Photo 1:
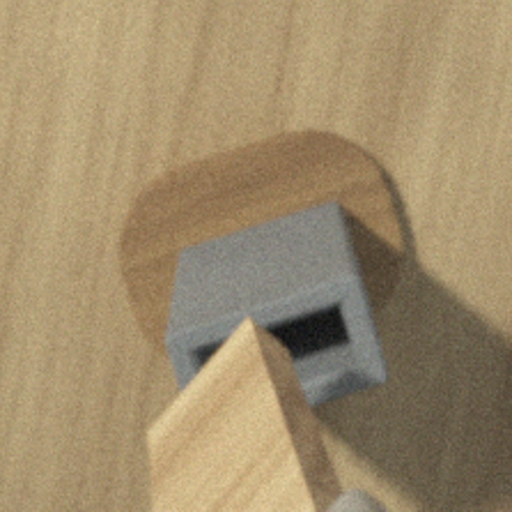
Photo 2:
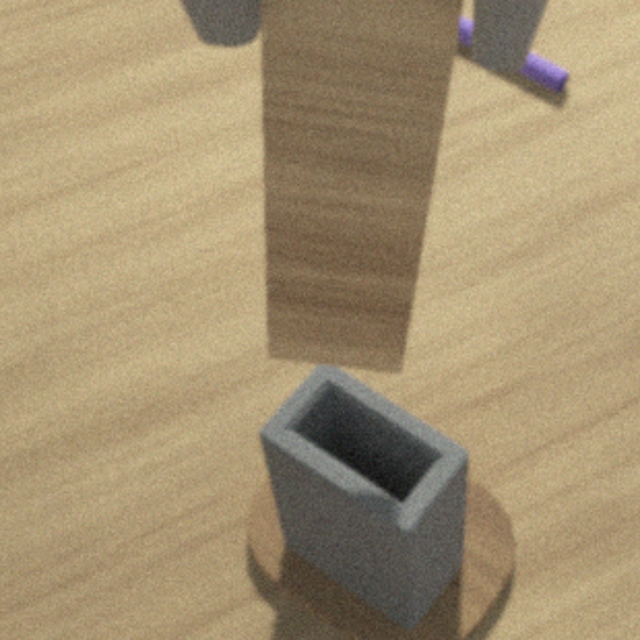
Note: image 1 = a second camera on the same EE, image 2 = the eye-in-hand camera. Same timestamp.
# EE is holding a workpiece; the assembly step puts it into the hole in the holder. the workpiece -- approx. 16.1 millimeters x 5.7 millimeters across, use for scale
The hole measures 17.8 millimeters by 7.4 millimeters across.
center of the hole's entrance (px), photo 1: (277, 359)
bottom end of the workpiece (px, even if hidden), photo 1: (217, 388)
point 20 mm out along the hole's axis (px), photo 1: (281, 428)
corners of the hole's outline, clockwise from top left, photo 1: (196, 354), (340, 307), (358, 365), (214, 412)
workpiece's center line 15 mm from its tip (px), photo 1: (228, 438)
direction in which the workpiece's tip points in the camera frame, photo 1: [-0.17, 0.01, 0.99]
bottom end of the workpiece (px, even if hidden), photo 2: (338, 348)
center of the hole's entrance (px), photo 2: (364, 442)
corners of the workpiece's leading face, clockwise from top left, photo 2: (281, 327), (398, 341), (394, 370), (276, 355)
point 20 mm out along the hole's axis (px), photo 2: (356, 365)
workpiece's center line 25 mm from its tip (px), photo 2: (346, 241)
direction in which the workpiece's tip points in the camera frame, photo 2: [-0.19, 0.56, 0.81]
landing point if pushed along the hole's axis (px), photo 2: (343, 397)
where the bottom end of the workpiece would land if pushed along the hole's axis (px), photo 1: (219, 347)

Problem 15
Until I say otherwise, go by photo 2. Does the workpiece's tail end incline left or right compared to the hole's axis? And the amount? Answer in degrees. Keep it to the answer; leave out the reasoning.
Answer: 5 degrees right

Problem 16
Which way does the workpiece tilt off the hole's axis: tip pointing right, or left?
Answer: left

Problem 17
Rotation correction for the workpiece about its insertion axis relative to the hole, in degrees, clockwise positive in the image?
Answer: +30

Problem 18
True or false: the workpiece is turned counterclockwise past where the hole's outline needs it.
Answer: True

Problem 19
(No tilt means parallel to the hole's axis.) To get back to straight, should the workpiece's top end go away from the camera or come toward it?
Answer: Away

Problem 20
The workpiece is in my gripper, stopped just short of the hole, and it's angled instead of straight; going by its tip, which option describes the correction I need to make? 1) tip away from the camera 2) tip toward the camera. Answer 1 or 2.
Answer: 2

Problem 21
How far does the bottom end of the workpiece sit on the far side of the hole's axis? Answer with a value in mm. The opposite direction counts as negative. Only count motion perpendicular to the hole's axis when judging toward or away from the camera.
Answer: +6.8

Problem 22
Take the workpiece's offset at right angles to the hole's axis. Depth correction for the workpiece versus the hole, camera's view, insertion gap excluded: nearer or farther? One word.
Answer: nearer
